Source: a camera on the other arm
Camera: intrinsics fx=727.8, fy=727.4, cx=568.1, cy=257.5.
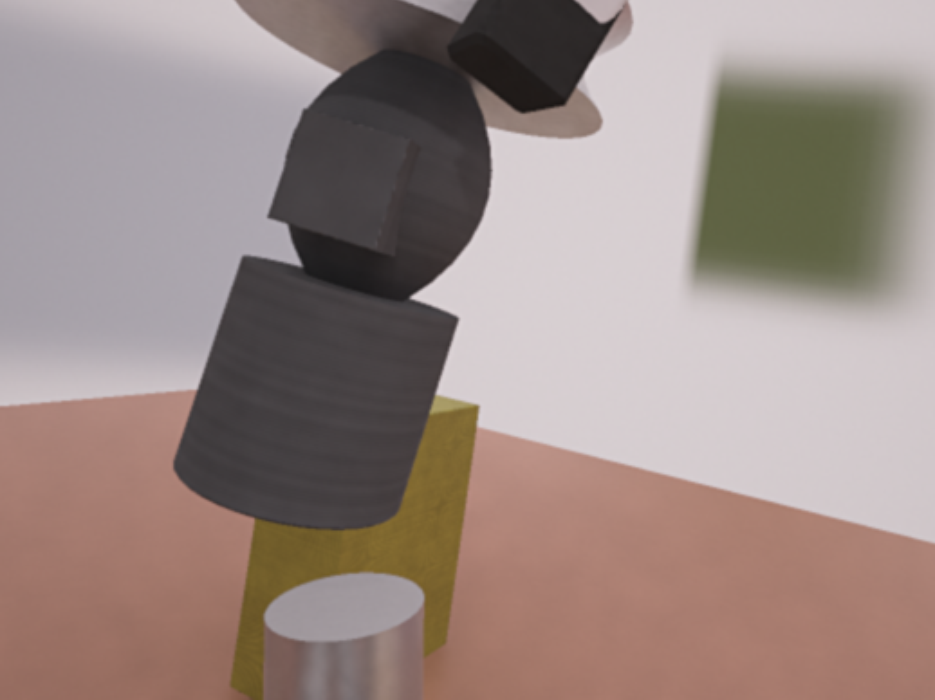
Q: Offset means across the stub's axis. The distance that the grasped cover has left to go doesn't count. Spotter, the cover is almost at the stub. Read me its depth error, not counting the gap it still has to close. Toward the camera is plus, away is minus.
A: +1.4 mm
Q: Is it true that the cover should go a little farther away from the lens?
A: Yes
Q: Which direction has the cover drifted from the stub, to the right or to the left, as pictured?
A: It has drifted to the left.
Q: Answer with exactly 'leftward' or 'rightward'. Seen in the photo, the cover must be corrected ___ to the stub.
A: rightward
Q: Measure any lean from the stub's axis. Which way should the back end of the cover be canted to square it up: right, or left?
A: It should be canted left.
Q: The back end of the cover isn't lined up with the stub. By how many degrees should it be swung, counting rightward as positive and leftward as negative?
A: -17°
